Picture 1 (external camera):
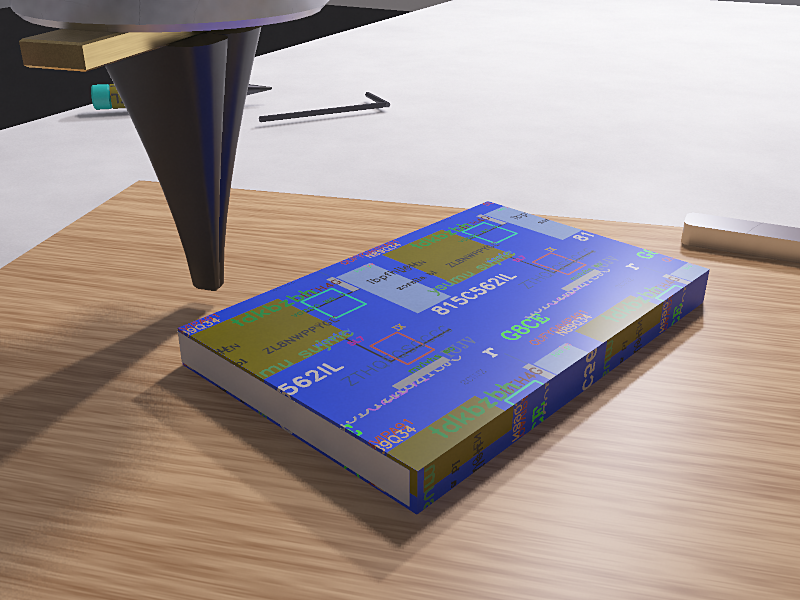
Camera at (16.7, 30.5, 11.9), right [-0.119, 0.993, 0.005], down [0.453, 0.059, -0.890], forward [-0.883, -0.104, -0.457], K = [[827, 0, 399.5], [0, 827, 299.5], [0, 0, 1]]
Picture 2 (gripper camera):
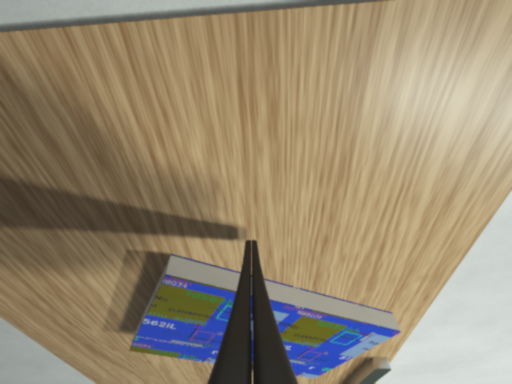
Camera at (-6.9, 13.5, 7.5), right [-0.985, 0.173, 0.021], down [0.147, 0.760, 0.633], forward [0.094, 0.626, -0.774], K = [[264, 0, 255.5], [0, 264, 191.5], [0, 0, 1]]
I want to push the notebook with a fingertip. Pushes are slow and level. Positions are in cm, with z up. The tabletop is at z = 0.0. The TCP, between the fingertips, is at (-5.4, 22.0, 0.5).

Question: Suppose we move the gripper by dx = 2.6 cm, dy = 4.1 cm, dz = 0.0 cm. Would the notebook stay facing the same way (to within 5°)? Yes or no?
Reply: No

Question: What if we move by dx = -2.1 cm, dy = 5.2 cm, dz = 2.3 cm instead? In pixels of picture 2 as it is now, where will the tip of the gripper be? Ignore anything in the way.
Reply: (317, 349)

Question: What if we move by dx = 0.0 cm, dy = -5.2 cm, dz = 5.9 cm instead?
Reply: (171, 360)

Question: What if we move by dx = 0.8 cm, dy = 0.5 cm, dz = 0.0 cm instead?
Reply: (234, 254)
